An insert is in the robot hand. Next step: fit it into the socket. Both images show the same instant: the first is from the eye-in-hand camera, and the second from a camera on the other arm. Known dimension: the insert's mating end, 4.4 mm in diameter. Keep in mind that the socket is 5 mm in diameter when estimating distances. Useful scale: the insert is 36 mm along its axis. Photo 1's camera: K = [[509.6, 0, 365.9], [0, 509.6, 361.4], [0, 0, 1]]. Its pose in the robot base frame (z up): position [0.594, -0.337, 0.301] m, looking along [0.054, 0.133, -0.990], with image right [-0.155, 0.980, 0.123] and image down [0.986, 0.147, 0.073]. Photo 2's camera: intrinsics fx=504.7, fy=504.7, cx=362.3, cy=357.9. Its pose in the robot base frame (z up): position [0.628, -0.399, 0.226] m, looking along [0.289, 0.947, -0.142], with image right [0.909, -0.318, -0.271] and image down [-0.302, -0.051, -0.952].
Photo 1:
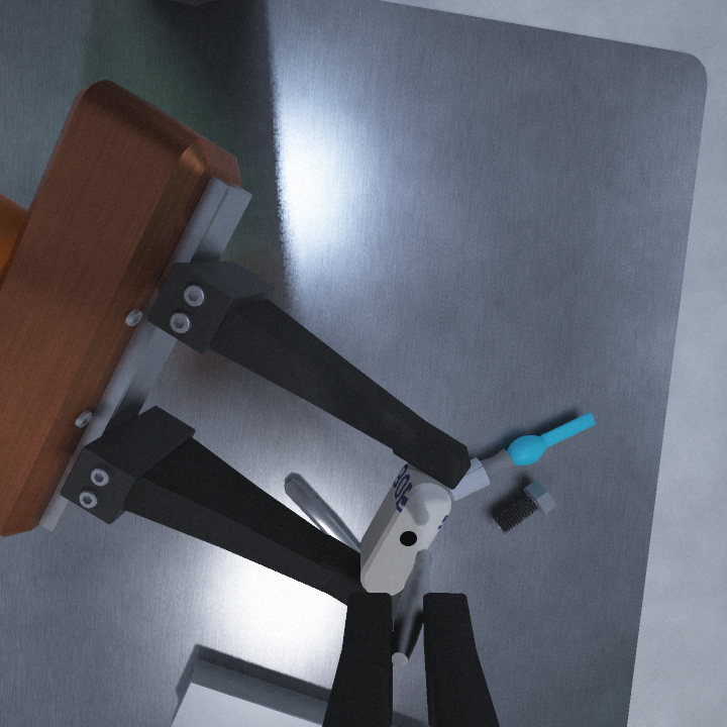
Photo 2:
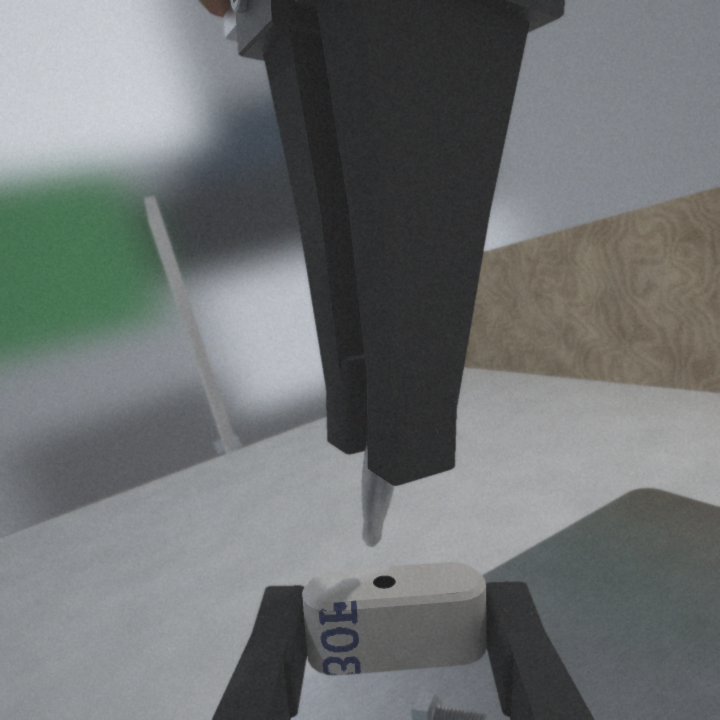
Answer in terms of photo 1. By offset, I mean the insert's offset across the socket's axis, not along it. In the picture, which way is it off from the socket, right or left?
right
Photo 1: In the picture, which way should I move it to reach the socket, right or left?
left
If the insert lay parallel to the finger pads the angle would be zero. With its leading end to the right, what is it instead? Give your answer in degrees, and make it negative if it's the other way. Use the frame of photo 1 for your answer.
11
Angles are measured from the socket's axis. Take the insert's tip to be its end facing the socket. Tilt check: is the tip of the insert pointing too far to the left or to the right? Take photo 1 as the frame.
right
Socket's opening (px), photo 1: (408, 538)
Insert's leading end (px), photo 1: (425, 553)
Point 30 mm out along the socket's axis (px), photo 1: (421, 617)
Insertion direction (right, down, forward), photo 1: [-0.02, -0.26, 0.96]
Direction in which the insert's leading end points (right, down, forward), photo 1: [0.26, -0.27, 0.93]
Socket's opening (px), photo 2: (384, 581)
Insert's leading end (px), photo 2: (370, 542)
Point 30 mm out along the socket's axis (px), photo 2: (377, 450)
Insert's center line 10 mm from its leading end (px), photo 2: (375, 506)
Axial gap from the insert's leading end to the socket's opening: 8 mm
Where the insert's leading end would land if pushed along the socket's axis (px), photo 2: (372, 574)
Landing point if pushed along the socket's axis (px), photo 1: (421, 536)
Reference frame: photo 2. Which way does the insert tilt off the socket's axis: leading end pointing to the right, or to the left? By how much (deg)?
8° left
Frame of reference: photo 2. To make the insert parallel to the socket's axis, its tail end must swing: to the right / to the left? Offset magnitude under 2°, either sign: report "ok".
Left
